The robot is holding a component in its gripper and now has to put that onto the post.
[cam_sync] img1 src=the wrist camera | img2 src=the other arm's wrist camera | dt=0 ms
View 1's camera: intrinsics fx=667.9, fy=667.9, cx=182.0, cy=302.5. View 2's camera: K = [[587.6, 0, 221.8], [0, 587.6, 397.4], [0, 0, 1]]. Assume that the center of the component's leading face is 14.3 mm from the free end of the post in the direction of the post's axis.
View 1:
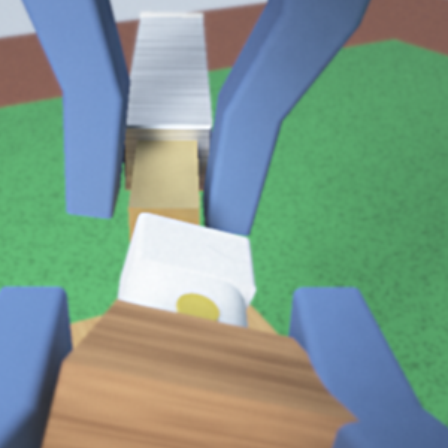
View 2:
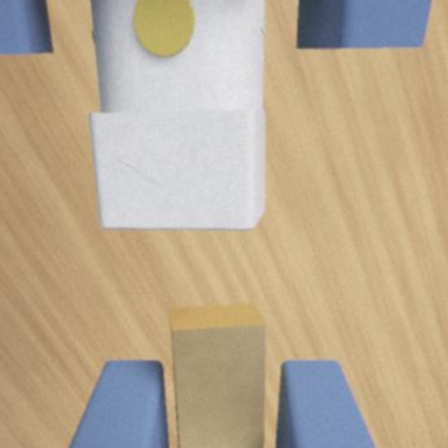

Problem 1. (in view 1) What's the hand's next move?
Swing the component's back end 2° toward the camera, pivoting on its leading end. Roll it 16° counterclockwise, as seen from its back end. Shift the component 3.6 mm left and 2.6 mm away from the camera. Then guide it straight on.
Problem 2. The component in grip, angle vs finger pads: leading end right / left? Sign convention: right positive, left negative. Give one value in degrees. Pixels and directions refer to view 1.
0
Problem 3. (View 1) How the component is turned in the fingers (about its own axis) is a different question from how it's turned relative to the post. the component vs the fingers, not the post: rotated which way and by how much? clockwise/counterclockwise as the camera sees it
clockwise, 16°
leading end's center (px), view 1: x=183, y=260
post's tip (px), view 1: x=164, y=230
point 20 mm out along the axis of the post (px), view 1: x=161, y=293
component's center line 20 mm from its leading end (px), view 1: x=182, y=341
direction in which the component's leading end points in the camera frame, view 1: [0.01, -0.64, 0.77]
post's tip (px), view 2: x=215, y=315
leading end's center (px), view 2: x=187, y=220
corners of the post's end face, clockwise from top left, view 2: x=168, y=308, x=254, y=302, x=266, y=324, x=172, y=330
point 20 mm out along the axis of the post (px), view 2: x=211, y=170
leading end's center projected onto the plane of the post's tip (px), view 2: x=192, y=323
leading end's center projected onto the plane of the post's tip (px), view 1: x=183, y=218
